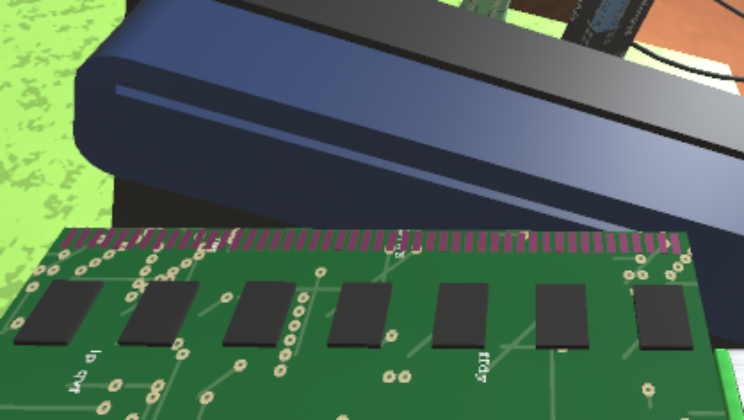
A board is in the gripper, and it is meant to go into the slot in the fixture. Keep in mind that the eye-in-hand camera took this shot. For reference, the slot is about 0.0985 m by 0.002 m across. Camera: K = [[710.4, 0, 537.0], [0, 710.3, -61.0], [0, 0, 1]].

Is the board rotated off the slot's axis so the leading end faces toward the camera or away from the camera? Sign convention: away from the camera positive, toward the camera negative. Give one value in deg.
1
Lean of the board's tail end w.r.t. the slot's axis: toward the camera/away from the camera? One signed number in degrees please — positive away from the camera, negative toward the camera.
-1
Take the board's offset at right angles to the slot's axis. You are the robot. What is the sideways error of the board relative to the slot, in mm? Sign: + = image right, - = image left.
-3.9 mm
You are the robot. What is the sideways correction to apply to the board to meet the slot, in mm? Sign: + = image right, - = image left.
+3.9 mm
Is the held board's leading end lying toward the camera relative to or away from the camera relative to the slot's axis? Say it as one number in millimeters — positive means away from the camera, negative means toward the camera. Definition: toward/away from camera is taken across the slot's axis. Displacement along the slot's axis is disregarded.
5.1
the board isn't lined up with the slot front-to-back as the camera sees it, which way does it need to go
forward, toward the camera
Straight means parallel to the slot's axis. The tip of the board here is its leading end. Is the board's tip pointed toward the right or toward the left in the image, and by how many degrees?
Toward the left, 2°
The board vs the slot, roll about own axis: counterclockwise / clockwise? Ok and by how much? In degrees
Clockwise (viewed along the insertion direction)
Counterclockwise, 19°
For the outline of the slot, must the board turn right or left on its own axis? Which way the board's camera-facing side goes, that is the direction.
Right
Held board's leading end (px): (376, 232)
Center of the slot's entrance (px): (417, 173)
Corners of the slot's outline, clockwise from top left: (130, 88), (679, 243), (674, 249), (129, 97)
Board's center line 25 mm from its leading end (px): (336, 397)
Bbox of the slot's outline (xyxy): [129, 88, 679, 249]
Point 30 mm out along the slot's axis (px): (371, 354)
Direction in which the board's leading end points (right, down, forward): [0.00, -0.49, 0.87]
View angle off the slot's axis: 49°
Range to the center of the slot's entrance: 12.6 cm
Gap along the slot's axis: 8.7 mm
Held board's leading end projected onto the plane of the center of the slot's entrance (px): (389, 188)
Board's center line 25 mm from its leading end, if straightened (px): (328, 399)
